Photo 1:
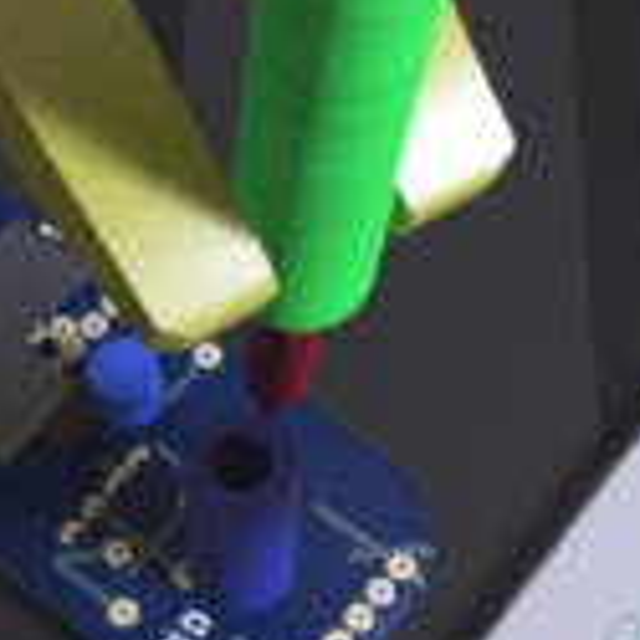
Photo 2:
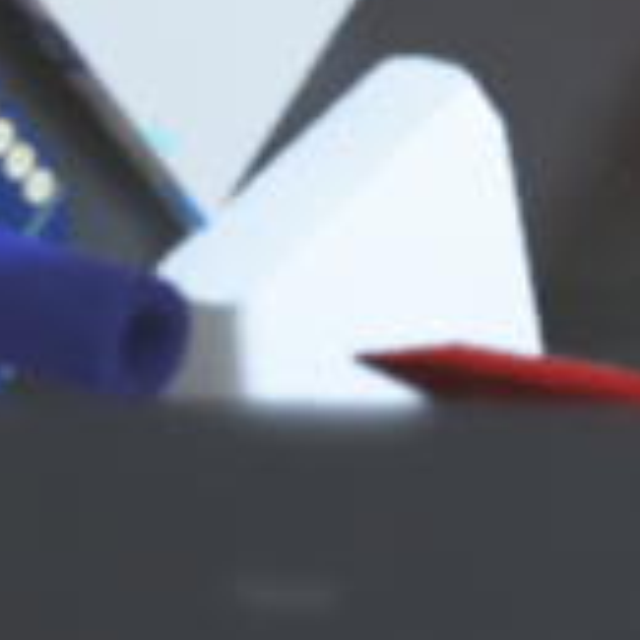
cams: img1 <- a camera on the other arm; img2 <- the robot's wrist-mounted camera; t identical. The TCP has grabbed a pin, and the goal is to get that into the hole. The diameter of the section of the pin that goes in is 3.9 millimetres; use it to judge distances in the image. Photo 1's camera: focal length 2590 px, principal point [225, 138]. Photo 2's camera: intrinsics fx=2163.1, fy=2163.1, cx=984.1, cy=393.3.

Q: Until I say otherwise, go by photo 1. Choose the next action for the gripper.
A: Swing the pin's tail end 4° left and 7° to the far side, pivoting on its tip. Shift the pin 1.8 mm left and 2.6 mm to the far side. Then slide it straight in.
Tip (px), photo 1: [268, 413]
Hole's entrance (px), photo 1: [239, 461]
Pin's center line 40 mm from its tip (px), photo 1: [328, 100]
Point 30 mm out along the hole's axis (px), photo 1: [238, 209]
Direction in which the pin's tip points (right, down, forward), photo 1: [-0.06, 0.46, 0.89]
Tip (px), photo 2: [352, 356]
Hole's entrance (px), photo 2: [146, 341]
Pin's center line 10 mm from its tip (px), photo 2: [522, 388]
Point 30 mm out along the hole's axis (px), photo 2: [623, 483]
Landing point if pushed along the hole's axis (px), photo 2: [181, 307]
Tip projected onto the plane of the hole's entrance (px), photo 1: [267, 498]
